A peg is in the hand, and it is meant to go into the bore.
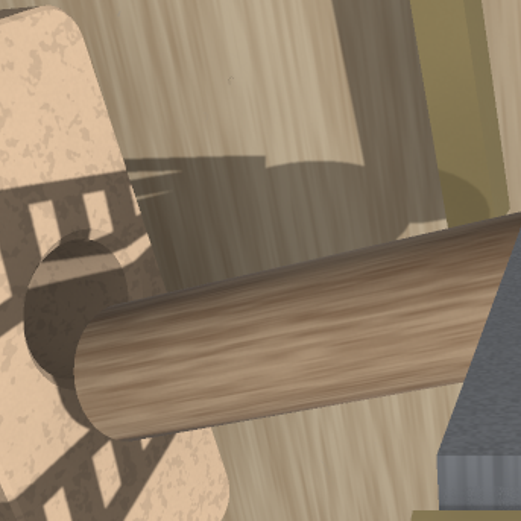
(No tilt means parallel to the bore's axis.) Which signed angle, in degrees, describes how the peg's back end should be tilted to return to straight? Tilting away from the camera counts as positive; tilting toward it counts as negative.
+4.4°
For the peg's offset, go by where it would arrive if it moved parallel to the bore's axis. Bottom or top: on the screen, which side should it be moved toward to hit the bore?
top
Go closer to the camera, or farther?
Closer.
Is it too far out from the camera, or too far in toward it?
Too far out from the camera, 4.2 mm.
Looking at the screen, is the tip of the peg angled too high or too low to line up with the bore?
Too low
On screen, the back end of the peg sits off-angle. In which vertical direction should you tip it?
Down
